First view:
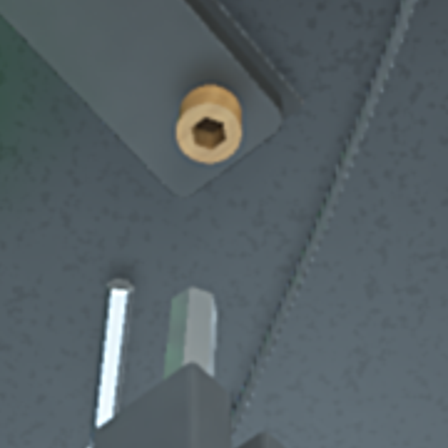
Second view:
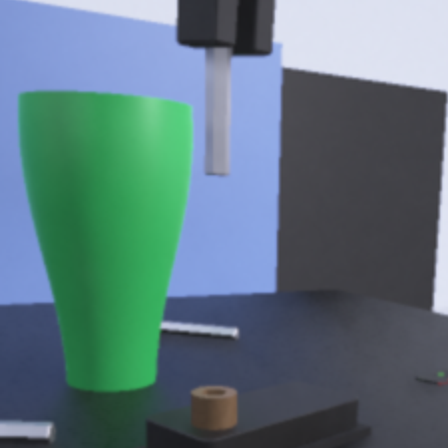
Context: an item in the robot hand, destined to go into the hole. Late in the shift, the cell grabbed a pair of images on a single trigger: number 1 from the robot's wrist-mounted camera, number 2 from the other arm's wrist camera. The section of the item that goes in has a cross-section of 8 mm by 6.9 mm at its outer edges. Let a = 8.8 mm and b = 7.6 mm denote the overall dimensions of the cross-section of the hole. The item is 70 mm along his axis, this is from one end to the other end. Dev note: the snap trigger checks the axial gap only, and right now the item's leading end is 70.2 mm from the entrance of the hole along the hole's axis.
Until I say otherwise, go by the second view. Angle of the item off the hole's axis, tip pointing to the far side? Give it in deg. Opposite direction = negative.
0

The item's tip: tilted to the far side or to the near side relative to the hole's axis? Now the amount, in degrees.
0°
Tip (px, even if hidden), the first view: (194, 304)
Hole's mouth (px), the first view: (208, 133)
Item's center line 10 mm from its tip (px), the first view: (191, 338)
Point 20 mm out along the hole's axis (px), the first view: (205, 172)
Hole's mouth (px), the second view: (214, 392)
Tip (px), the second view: (217, 175)
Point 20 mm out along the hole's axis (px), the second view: (215, 332)
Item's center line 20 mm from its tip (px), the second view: (217, 109)
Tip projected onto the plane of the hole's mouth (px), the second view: (214, 392)
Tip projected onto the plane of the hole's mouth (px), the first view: (208, 133)
